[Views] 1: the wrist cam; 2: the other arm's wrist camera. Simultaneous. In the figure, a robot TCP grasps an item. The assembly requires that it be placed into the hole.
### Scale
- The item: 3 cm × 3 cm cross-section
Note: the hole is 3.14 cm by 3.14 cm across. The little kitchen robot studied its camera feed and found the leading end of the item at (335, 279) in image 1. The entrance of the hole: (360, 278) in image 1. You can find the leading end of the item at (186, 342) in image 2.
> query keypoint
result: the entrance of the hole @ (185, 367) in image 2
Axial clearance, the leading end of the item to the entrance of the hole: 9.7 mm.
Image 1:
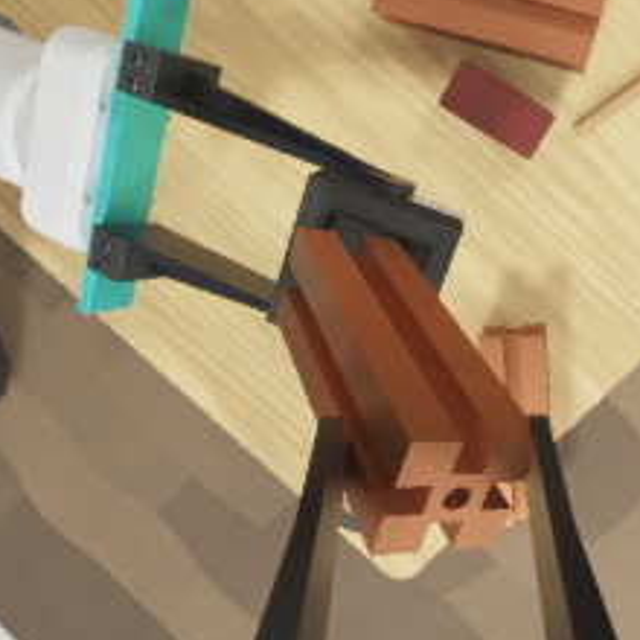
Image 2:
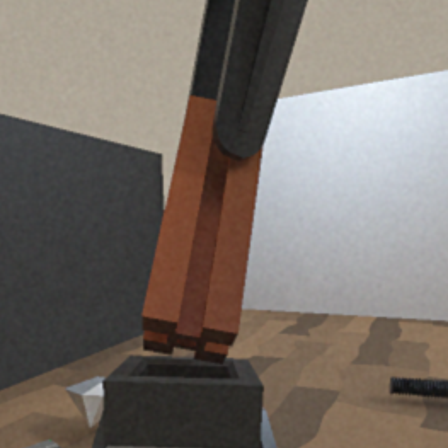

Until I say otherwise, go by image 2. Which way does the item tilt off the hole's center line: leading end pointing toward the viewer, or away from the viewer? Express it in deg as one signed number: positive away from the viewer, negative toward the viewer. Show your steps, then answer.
If it were straight, the item would be seen about 83° from end-on
It's seen about 112° from end-on
Its back end leans 112 - 83 = 29° away from the viewer, so its leading end points toward the viewer
Answer: -29
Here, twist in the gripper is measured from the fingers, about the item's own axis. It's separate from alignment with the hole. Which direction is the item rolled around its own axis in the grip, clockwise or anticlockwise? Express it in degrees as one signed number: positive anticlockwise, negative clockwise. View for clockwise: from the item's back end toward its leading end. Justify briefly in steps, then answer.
Across its leading end, its midline runs from (142, 334) to (229, 350)
Square in the fingers, that would run from (144, 329) to (225, 355)
So it's rolled about 19° clockwise
Answer: -19
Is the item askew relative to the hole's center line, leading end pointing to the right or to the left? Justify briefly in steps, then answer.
Leading end at (186, 342)
50 mm back along its center line: (207, 220)
If it were straight, that would be at (189, 186)
The difference has a component of 20.1 px to the right
At about 2.89 px/mm, that's 20.1 / 2.89 = 7.0 mm
Its back end leans asin(7.0 / 50) = 8° that way, so its leading end points to the left
Answer: left
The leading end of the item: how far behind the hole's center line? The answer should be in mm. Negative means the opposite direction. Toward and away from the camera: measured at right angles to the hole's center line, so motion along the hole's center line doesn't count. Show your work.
Image 2: leading end at (186, 342), hole at (185, 367)
Image 1: leading end at (335, 279), hole at (360, 278)
Let g be the gap along the axis, d the offset away from image 2's camera, and s the offset to the right in image 2
s ≈ -0.1 mm
In image 2 it looks 8.4 mm out along the axis: 0.98 g + 0.18 d = 8.4
In image 1 it looks -5.9 mm across the axis (right is positive): 0.96 d + 0.28 s = -5.9
Solving: g = 9.7 mm, d = -6.1 mm
Answer: -6.1
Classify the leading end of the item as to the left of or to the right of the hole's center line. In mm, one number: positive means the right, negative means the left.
-0.1
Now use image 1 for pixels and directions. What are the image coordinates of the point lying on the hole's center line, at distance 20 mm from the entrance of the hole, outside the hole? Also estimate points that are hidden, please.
(349, 295)
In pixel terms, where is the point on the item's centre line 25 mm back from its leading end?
(360, 324)
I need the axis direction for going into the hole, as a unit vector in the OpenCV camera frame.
[0.06, -0.32, 0.94]
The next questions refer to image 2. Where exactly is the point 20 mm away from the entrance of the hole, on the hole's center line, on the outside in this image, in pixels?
(187, 310)
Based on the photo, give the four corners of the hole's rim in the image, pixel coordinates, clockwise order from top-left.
(147, 359), (227, 361), (233, 377), (135, 374)
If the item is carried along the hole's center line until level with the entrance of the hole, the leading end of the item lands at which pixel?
(185, 370)
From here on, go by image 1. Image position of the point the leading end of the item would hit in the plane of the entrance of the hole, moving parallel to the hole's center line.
(341, 271)
